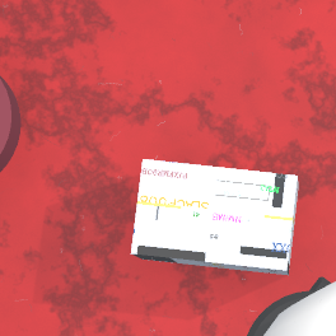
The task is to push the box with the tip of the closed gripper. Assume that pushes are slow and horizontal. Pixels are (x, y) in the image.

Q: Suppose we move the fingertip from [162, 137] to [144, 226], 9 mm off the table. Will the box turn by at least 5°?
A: Yes
